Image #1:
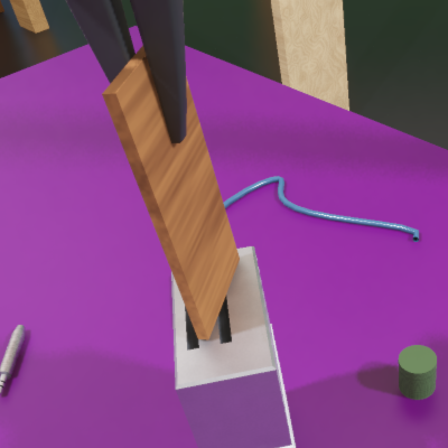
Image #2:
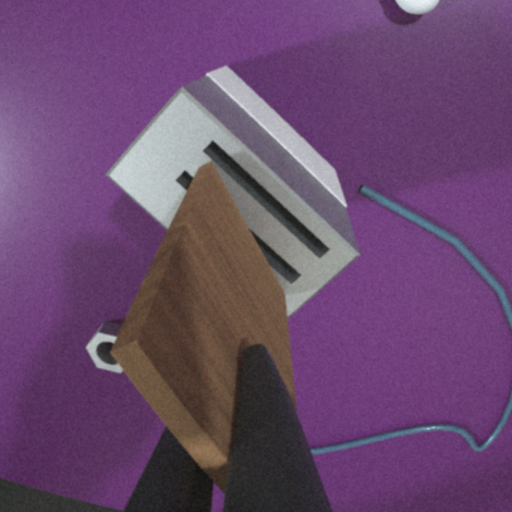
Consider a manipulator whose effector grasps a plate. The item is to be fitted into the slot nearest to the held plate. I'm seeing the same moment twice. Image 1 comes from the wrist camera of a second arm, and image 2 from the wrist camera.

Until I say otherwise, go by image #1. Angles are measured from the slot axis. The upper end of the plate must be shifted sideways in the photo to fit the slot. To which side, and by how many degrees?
Right, 3°
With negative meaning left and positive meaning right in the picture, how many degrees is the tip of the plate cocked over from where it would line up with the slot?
3°
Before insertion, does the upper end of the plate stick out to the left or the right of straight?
left
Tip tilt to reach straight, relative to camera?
2° away from the camera.
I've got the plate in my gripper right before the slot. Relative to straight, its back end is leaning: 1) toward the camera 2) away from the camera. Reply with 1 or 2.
2
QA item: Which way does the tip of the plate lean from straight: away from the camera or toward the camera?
The tip leans 2° toward the camera.
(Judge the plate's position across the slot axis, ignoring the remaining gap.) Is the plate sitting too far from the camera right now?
Yes
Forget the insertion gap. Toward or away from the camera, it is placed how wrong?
Too far away from the camera
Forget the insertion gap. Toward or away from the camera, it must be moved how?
Toward the camera
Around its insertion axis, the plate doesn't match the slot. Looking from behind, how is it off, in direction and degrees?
Clockwise by 19°
